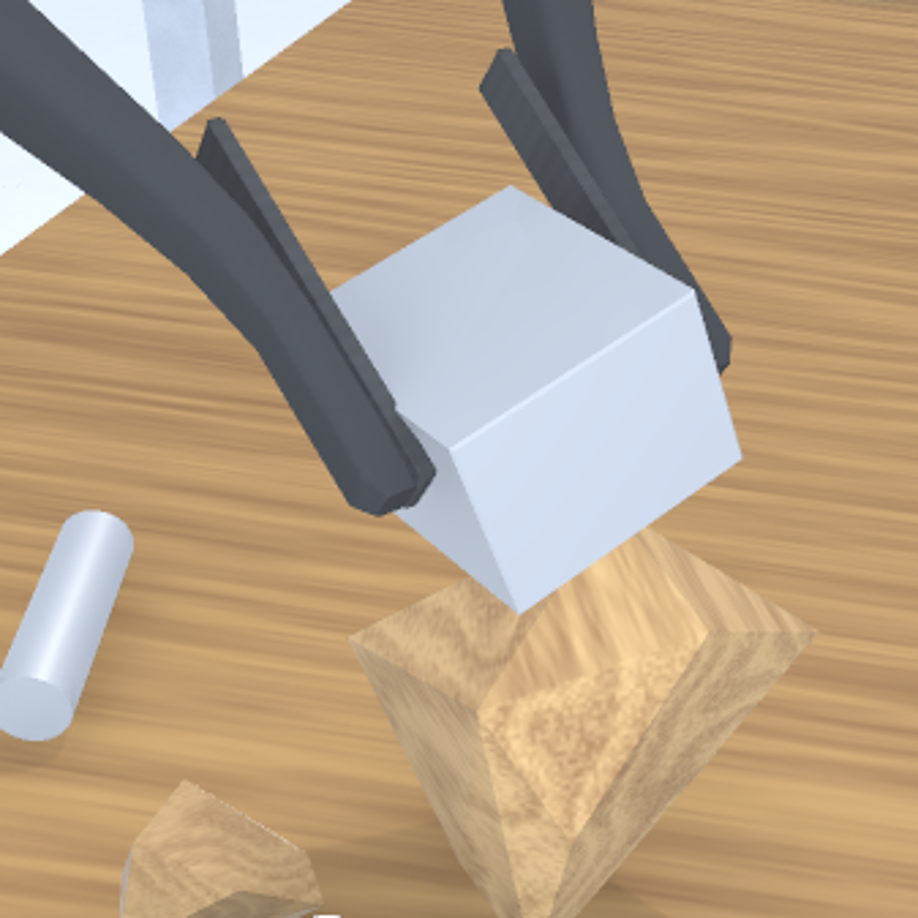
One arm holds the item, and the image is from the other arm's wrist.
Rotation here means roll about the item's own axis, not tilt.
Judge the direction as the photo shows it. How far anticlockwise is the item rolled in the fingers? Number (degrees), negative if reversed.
16
